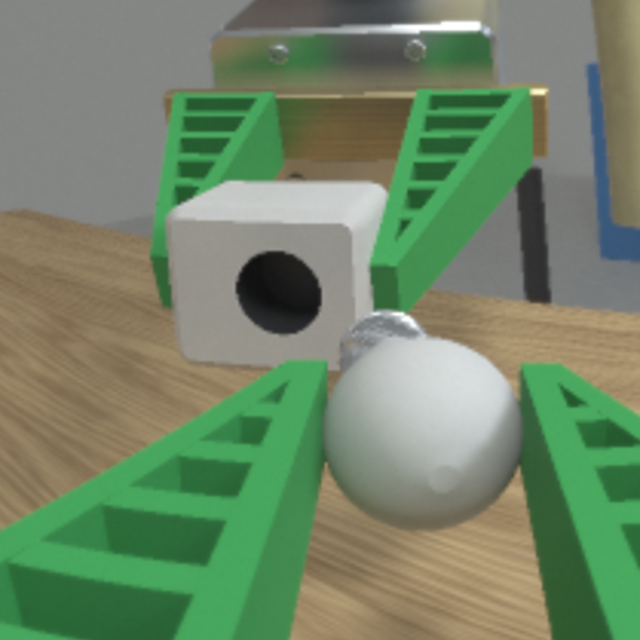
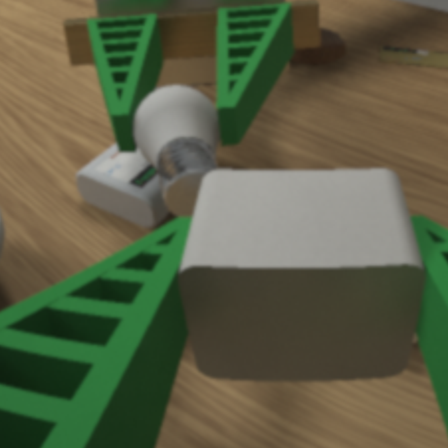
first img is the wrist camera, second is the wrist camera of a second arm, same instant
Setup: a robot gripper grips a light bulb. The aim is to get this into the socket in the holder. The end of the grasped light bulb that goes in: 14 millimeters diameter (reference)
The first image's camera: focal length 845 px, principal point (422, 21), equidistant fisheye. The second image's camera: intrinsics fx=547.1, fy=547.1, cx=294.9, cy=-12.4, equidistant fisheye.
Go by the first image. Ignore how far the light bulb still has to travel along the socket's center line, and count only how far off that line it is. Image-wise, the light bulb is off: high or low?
Low
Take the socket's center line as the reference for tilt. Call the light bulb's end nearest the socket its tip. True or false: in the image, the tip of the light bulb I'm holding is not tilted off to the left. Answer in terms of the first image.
False
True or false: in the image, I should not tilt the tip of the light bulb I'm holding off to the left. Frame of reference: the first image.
True
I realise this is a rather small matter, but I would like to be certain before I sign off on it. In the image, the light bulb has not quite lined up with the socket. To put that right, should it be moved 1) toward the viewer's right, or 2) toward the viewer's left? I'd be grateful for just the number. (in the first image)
2
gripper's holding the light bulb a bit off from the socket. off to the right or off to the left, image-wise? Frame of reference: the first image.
to the right
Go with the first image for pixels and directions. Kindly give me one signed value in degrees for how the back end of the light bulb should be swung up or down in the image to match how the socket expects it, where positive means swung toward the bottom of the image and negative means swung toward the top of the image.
+2°
